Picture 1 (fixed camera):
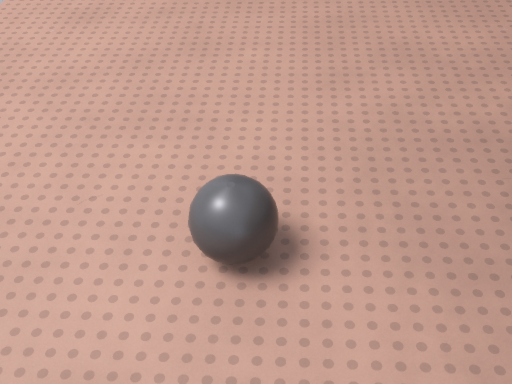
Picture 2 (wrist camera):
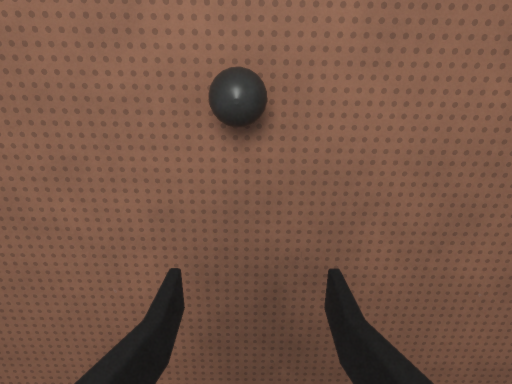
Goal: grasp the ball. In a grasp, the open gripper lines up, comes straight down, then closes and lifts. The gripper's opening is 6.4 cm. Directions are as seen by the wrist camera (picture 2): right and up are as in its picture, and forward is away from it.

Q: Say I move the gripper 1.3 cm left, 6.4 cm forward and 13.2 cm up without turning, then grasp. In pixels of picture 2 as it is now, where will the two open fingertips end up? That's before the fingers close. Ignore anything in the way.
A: [185, 55] and [284, 55]

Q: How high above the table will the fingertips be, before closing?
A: 2.4 cm

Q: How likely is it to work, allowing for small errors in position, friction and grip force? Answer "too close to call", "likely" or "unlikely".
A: unlikely
